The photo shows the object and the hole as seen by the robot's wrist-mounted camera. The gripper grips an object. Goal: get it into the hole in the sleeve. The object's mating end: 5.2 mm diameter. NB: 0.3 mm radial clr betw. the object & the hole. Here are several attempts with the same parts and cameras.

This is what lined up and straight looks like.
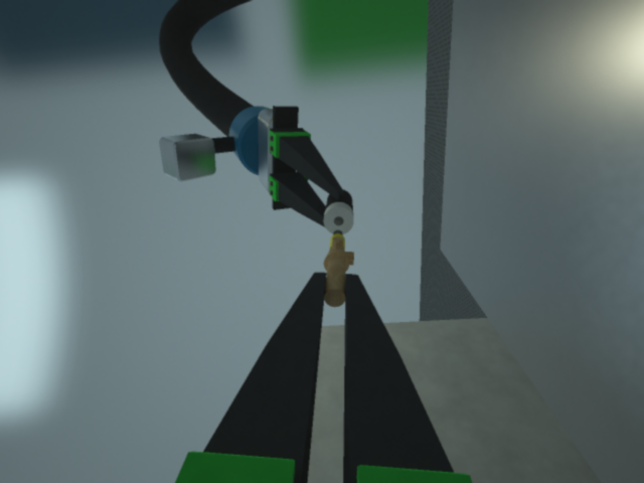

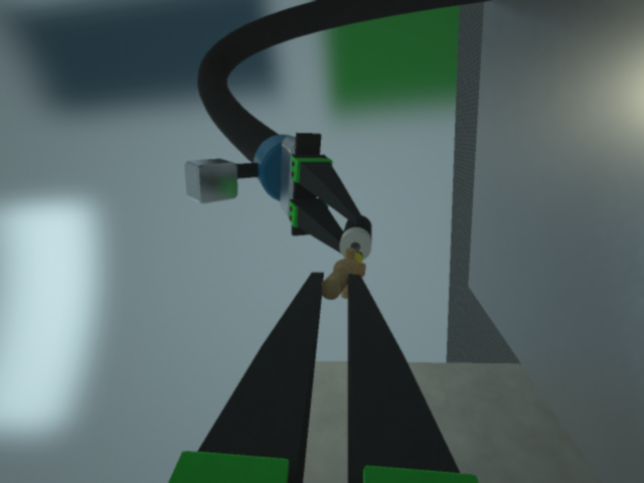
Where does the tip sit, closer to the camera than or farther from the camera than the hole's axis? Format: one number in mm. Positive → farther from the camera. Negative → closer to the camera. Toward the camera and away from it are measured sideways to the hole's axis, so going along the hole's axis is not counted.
2

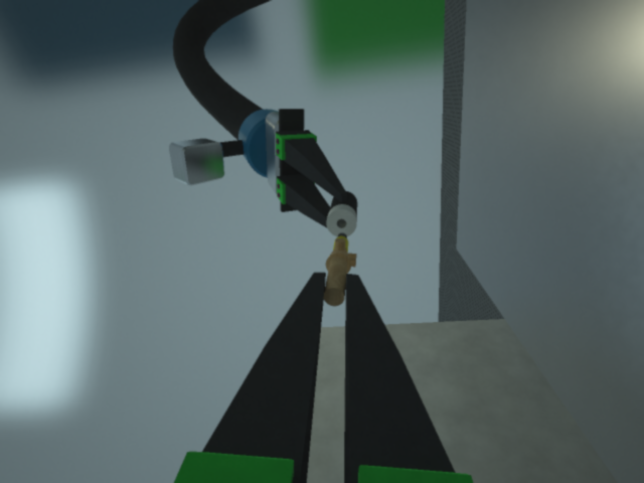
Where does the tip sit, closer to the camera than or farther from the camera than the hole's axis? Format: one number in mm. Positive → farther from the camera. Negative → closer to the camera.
0

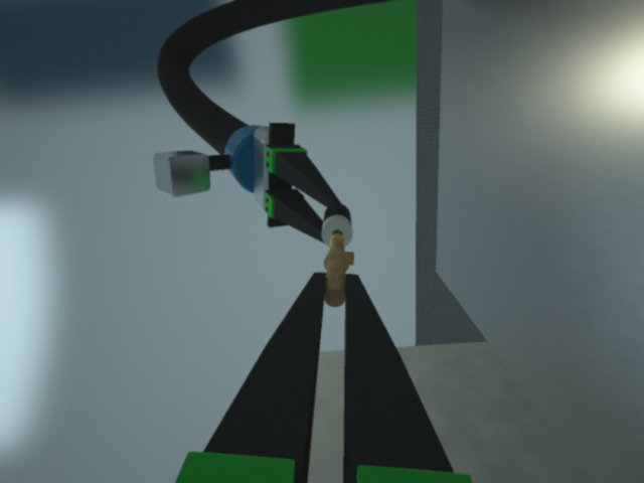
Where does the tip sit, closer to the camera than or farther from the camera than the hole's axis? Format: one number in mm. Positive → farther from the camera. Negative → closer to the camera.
-4

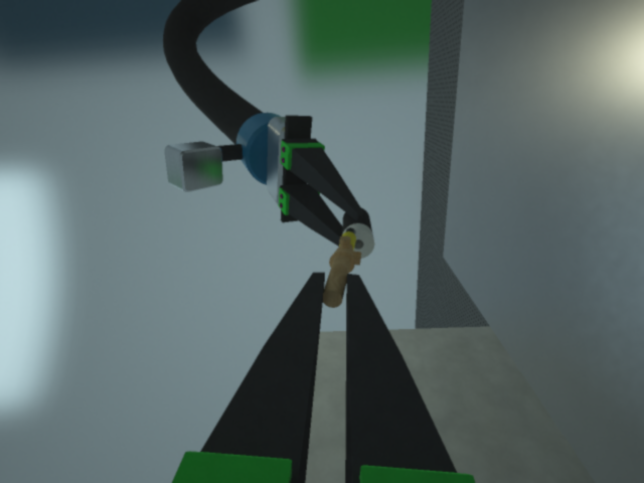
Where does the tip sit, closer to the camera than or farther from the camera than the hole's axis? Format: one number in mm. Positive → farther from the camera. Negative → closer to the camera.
-9

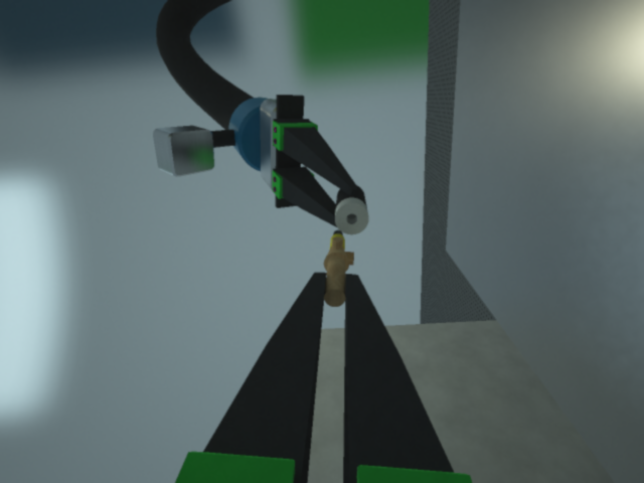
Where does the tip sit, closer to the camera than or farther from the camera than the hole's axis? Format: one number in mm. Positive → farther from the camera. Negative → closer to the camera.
8

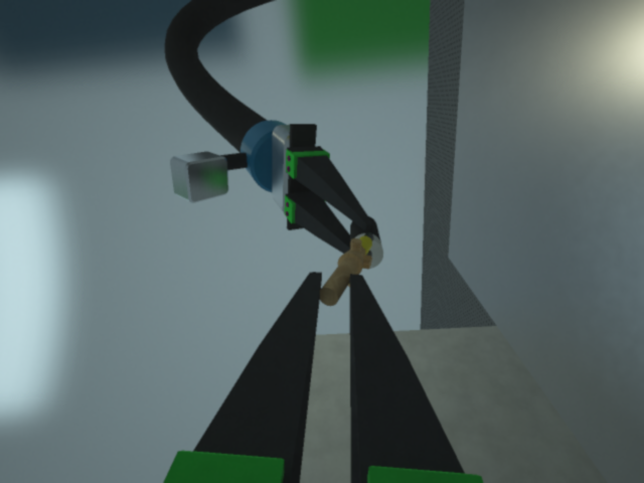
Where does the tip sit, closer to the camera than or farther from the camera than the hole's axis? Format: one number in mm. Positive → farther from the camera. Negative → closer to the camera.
-11
